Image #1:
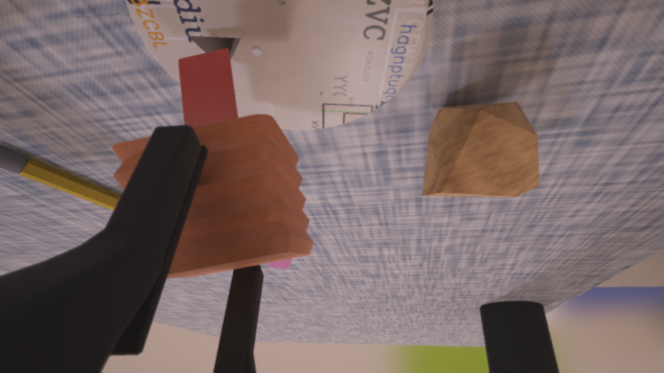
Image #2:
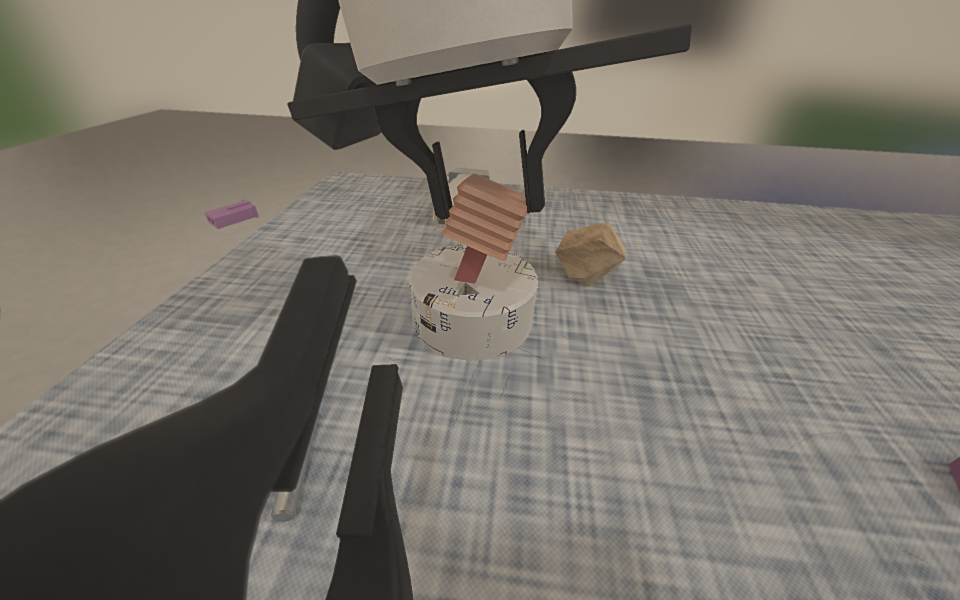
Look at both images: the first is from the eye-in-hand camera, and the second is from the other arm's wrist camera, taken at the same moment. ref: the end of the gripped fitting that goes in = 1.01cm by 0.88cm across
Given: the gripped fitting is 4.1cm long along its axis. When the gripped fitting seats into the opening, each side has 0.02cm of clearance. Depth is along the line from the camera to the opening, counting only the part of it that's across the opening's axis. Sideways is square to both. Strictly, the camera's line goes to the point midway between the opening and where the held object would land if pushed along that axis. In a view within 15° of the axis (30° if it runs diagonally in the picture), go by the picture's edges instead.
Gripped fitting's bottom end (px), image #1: (209, 61)
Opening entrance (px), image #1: (218, 49)
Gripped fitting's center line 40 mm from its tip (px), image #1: (234, 262)
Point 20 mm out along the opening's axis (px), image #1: (197, 124)
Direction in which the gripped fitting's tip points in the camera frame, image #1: [-0.18, -0.96, 0.21]
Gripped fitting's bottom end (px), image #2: (462, 278)
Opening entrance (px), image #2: (467, 290)
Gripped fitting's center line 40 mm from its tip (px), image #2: (497, 191)
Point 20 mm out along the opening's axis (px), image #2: (467, 250)
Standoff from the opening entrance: 0.0058 m
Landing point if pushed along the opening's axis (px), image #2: (462, 289)
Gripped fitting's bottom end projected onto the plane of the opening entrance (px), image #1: (215, 41)
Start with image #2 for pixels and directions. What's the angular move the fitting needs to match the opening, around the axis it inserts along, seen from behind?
7 degrees clockwise
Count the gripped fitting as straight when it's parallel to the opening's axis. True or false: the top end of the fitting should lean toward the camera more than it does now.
True
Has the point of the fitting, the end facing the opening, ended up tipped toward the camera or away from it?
Toward the camera
